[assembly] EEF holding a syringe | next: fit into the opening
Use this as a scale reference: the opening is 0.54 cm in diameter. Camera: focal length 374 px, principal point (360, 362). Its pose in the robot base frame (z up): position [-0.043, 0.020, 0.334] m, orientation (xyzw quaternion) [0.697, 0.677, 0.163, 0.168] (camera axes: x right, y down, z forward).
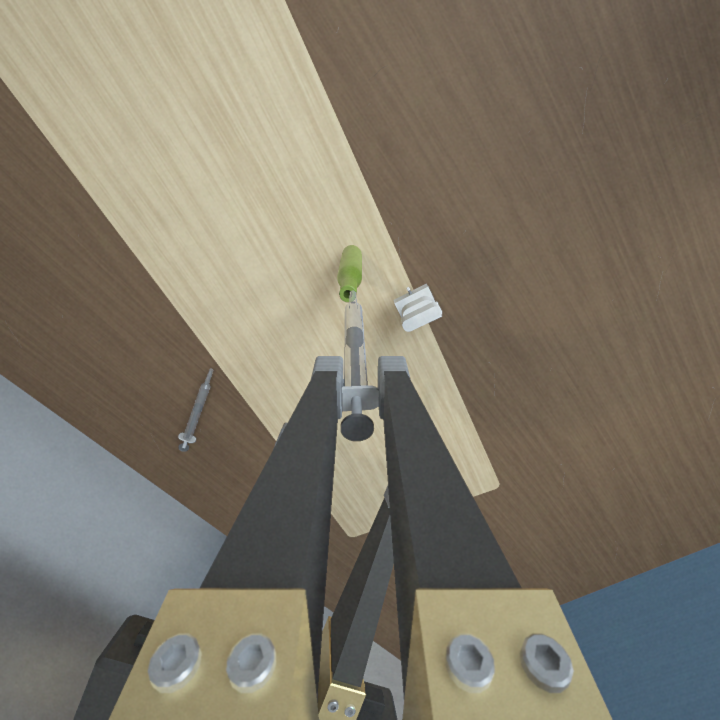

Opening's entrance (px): (347, 294)
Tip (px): (352, 293)
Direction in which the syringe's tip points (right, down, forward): [-0.03, -0.55, 0.84]
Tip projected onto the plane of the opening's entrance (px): (353, 288)
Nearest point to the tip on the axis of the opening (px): (347, 299)

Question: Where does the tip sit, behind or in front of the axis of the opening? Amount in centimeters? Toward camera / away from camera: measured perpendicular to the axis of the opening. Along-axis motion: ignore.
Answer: In front, 0.4 cm

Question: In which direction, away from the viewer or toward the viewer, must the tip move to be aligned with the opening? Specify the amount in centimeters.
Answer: Away, 0.4 cm

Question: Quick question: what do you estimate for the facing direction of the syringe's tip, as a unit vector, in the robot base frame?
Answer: [-0.11, -0.03, -0.99]

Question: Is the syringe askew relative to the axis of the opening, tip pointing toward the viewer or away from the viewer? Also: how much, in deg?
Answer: Toward, 6°

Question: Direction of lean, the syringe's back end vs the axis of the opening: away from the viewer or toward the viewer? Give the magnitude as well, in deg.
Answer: Away, 6°

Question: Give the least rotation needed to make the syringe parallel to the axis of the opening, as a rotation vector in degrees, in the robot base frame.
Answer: [2, -6, 0]

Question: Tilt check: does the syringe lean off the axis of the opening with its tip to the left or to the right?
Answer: Left

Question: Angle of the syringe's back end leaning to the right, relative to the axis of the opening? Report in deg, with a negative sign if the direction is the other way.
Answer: 2

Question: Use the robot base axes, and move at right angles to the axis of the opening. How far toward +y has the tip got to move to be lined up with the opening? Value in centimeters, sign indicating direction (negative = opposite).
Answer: -0.3

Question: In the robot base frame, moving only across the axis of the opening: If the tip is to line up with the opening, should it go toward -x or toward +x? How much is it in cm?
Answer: +x, 0.3 cm

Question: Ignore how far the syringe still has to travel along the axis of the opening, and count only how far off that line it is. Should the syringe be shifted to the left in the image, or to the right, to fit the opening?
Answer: It should be shifted to the left.

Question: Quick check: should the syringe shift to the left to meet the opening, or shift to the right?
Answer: It should shift to the left.
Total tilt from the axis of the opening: 6°
